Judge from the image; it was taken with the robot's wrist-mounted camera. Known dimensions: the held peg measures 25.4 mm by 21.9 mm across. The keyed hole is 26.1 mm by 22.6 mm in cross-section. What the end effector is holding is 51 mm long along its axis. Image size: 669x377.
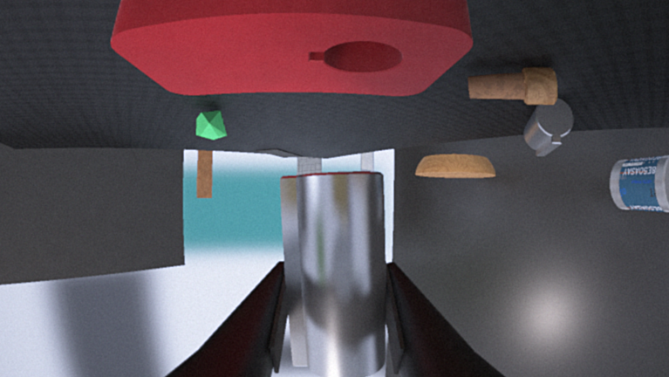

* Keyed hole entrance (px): (362, 59)
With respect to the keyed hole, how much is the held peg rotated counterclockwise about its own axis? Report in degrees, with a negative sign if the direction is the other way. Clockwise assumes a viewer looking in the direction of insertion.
4
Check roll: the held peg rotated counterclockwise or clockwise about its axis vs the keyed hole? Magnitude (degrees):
4° counterclockwise
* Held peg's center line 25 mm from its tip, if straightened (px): (338, 273)
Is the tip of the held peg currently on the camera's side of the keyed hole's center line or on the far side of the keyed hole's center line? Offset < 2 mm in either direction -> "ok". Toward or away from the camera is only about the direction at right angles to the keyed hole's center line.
Camera's side
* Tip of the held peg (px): (339, 173)
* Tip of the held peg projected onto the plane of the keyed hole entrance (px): (340, 49)
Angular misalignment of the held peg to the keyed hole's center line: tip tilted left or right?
Left
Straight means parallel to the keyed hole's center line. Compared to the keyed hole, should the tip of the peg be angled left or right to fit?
Right.
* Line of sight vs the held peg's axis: 87°
